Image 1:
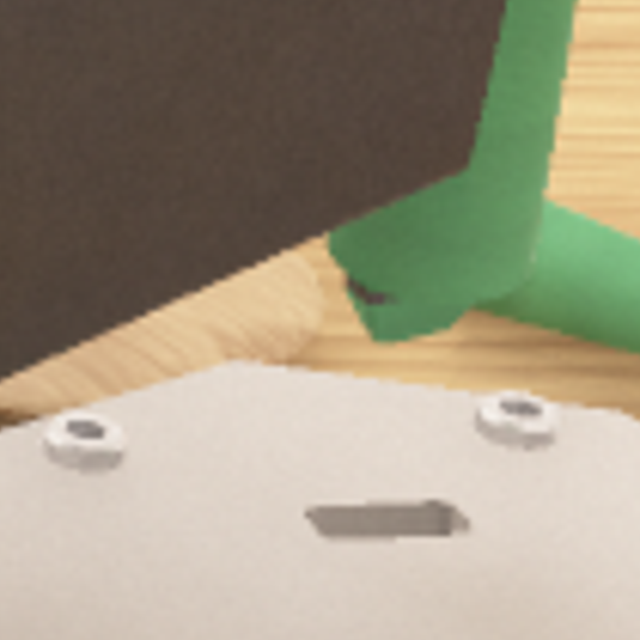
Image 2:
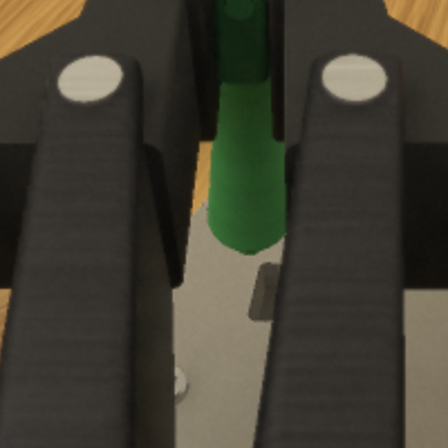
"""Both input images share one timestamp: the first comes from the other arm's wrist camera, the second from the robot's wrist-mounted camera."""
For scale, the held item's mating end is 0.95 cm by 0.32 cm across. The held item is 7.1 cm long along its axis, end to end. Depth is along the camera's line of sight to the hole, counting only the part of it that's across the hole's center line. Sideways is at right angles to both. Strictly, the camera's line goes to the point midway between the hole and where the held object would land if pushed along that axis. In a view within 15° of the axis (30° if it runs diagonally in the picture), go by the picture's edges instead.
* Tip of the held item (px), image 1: [408, 330]
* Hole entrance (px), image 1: [389, 520]
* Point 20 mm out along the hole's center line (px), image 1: [453, 244]
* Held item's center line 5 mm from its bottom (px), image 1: [424, 266]
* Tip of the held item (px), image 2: [250, 239]
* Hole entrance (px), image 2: [266, 291]
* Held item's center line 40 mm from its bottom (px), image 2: [245, 32]
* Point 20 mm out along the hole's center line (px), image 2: [247, 202]
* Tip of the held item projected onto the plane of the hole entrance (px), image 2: [264, 300]
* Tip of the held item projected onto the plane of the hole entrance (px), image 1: [364, 521]
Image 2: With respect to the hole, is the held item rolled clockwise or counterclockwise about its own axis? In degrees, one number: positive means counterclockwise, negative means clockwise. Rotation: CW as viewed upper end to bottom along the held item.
9.8
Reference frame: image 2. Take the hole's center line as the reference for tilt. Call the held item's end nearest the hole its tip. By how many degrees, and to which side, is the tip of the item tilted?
6.6° to the left
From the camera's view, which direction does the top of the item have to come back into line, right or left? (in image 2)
Left
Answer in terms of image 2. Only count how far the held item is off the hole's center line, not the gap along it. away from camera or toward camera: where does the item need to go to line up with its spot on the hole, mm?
away from camera, 1 mm
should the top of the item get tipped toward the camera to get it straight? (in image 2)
no
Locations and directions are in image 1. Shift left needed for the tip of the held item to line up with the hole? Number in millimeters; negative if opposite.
-1
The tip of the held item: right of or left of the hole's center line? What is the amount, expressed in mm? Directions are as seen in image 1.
Left, 1 mm
